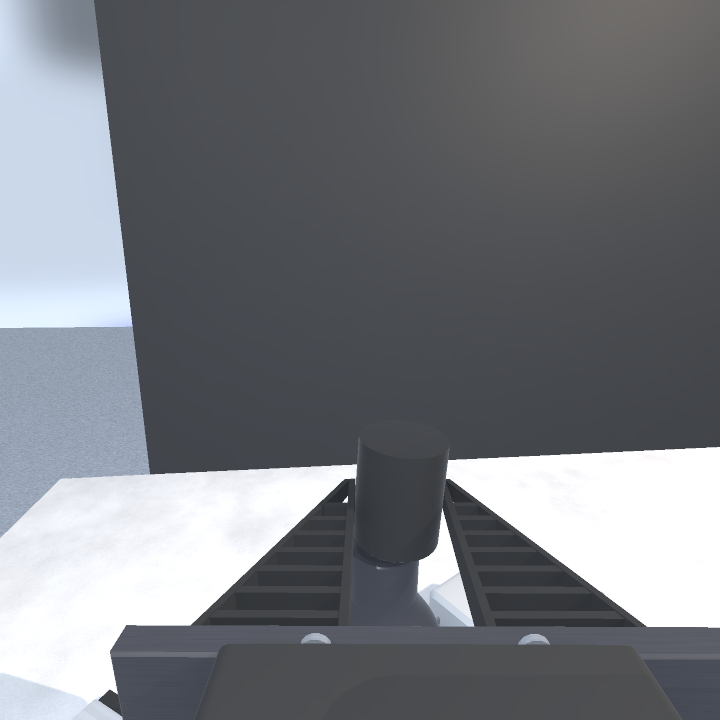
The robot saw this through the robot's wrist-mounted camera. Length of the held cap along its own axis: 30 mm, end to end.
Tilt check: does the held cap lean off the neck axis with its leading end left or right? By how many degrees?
Left, 3°
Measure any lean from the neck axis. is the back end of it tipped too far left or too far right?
right
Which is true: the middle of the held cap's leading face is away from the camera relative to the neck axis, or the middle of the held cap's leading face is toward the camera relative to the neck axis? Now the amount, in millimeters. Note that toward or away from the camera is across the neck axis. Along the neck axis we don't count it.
Away, 1.0 mm
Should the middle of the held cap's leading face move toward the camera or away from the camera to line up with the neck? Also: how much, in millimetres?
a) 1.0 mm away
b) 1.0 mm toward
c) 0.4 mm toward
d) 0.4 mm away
b
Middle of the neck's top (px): (383, 543)
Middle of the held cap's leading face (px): (395, 533)
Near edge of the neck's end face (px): (382, 567)
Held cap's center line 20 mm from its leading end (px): (400, 472)
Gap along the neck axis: 2.6 mm
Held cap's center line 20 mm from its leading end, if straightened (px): (397, 471)
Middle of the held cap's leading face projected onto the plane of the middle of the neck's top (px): (394, 541)
